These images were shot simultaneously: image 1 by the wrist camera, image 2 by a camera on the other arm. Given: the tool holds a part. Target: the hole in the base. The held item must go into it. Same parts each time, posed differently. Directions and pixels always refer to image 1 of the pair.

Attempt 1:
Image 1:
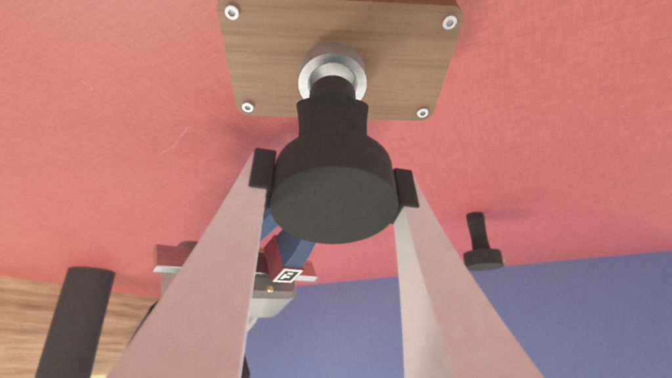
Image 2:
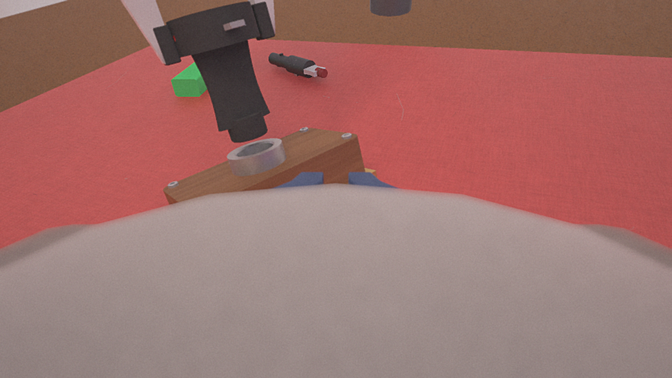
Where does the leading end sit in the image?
[332, 94]
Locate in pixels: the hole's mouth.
[332, 85]
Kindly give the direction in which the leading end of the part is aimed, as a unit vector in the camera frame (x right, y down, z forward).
[-0.02, -0.76, 0.65]

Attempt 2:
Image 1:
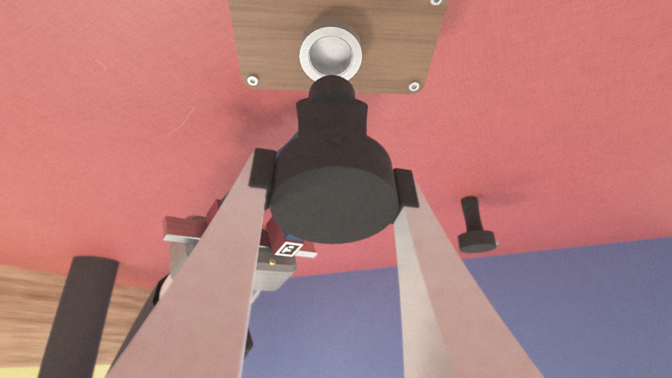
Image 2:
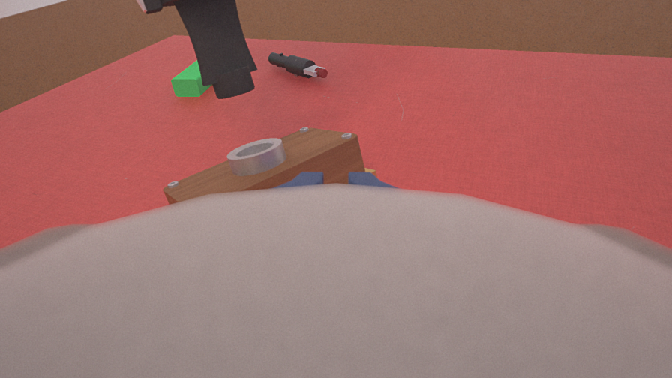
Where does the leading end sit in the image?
[331, 94]
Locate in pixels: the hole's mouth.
[330, 57]
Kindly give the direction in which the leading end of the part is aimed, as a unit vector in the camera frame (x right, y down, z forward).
[-0.02, -0.76, 0.64]
